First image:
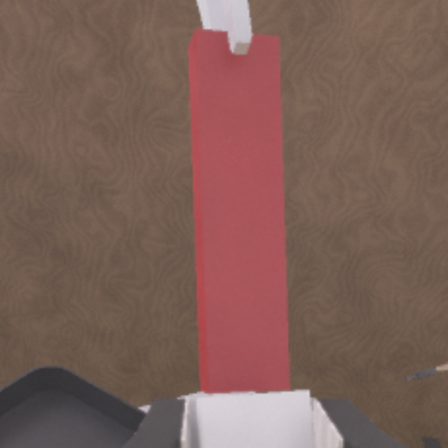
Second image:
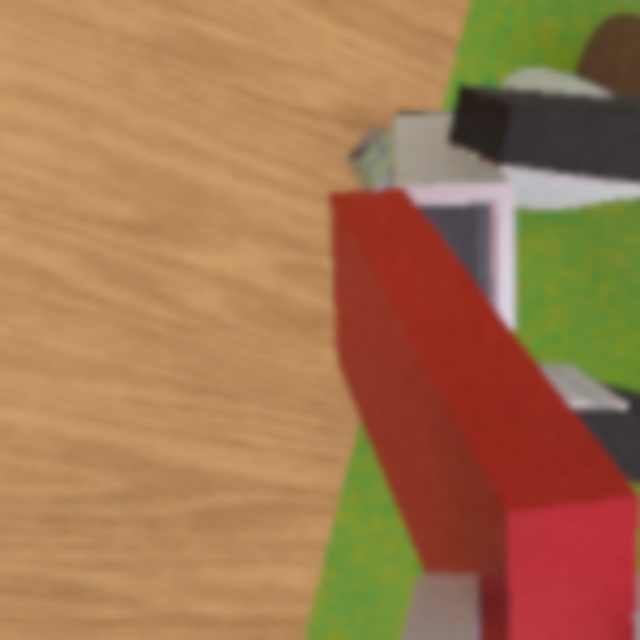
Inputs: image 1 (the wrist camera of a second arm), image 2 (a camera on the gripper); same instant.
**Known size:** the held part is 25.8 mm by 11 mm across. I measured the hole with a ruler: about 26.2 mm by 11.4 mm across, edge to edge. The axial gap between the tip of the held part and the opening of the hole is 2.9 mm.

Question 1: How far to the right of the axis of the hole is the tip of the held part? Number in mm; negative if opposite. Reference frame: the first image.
-0.1
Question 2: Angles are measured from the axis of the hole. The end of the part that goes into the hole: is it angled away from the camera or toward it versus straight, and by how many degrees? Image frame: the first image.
Away from the camera, 9°
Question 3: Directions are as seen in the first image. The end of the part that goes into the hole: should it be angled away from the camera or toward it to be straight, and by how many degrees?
Toward the camera, 9°
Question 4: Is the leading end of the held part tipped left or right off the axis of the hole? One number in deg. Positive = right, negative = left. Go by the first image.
-4
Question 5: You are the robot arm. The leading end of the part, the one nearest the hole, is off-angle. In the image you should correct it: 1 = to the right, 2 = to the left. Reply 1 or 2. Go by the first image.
1
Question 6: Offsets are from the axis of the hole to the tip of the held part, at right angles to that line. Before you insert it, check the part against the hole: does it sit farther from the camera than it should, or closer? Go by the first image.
Farther
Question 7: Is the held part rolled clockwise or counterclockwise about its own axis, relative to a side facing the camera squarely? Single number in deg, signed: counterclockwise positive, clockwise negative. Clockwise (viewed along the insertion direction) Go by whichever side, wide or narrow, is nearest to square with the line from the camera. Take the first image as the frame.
+17
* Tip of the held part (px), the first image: (244, 390)
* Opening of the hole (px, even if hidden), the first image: (245, 396)
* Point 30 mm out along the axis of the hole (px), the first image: (235, 296)
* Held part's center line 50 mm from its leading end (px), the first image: (239, 229)
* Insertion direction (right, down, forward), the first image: [0.09, 0.99, -0.13]
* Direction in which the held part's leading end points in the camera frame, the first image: [0.04, 1.00, 0.03]
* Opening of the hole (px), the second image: (454, 290)
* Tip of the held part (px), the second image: (369, 275)
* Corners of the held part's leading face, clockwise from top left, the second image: (329, 192), (404, 187), (409, 354), (336, 360)
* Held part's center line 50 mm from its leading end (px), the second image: (436, 398)
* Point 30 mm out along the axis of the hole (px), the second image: (462, 363)
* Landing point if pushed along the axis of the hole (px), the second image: (369, 269)
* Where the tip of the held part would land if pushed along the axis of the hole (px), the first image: (245, 399)
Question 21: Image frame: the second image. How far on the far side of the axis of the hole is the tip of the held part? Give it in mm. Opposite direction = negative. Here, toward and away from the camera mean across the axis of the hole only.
-3.7
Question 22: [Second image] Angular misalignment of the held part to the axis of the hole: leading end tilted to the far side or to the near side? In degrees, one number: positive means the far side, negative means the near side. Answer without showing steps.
+1
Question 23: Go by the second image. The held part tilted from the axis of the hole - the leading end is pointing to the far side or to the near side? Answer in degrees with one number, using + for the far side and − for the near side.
+1
